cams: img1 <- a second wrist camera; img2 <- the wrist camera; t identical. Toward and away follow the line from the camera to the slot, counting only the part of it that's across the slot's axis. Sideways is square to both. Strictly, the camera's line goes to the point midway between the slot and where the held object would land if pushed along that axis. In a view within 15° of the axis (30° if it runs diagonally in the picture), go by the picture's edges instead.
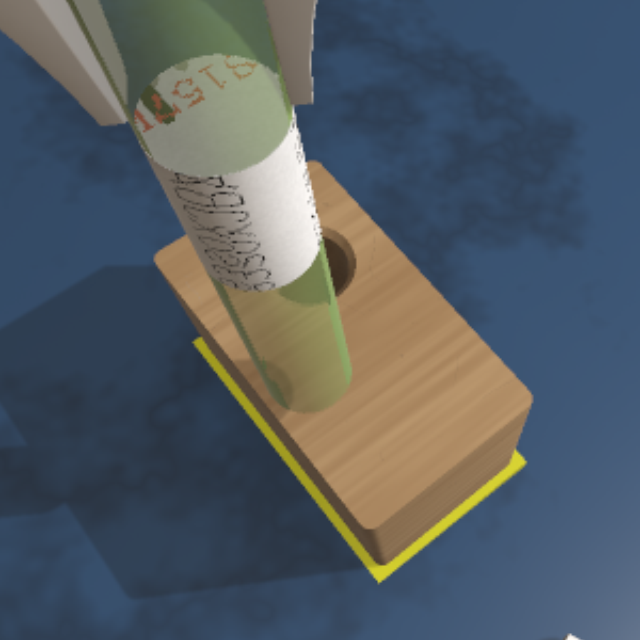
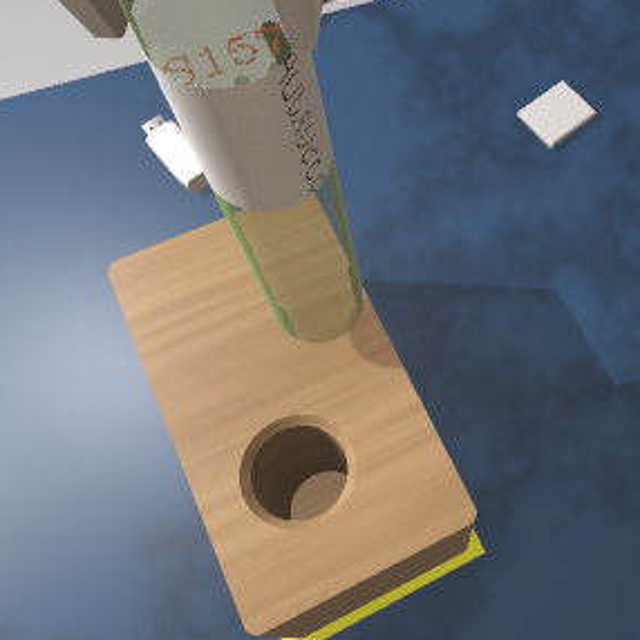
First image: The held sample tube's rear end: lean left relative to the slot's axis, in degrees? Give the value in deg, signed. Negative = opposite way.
0

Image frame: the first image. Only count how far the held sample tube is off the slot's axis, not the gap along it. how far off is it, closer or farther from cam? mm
closer, 35.3 mm

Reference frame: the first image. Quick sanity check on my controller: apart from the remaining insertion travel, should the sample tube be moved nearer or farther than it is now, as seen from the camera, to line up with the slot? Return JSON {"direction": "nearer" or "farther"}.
{"direction": "farther"}
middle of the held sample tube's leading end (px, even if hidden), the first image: (309, 374)
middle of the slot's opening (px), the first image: (308, 264)
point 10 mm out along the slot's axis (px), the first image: (302, 244)
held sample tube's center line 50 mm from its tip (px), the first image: (268, 263)
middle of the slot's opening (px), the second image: (298, 470)
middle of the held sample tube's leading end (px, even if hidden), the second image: (319, 303)
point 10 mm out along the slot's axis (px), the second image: (290, 460)
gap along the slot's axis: 10.0 mm
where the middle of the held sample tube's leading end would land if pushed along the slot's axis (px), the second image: (325, 320)
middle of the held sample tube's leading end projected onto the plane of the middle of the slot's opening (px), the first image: (314, 390)
